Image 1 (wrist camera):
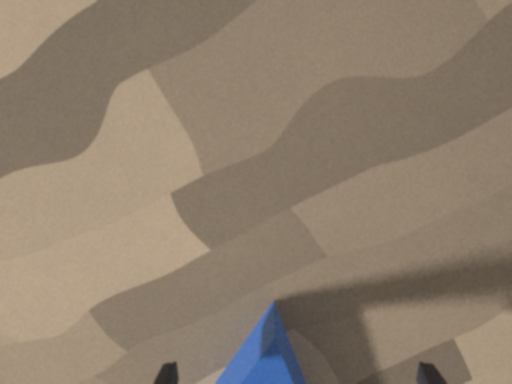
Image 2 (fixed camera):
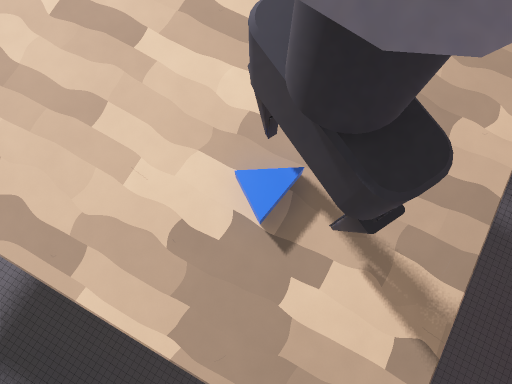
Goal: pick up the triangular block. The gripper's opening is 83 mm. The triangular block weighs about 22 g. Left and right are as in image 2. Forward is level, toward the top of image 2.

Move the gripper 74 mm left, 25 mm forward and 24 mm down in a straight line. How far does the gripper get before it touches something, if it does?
About 49 mm
